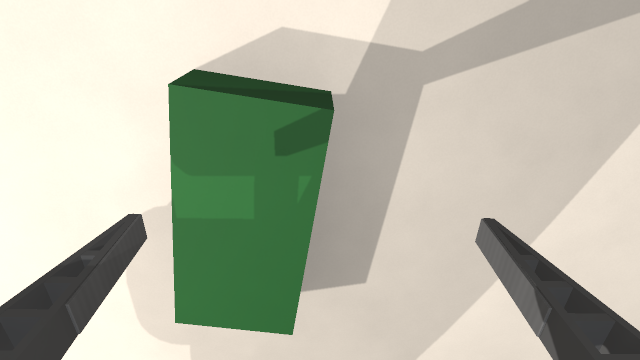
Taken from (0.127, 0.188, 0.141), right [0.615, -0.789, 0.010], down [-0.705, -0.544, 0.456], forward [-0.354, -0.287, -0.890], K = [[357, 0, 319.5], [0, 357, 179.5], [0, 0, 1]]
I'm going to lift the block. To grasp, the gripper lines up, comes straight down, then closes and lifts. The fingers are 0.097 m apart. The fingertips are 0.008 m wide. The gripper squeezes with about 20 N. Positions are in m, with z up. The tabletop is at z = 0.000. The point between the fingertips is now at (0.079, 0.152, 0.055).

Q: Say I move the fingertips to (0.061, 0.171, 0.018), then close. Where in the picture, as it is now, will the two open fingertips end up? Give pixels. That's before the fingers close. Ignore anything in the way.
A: (121, 177) and (372, 180)

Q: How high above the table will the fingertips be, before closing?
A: 0.018 m

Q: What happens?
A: It's held firmly, and lifts cleanly.

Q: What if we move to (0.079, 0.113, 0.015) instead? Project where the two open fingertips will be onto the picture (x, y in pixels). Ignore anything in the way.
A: (273, 219) and (501, 222)

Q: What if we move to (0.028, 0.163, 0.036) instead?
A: (80, 272) and (336, 275)
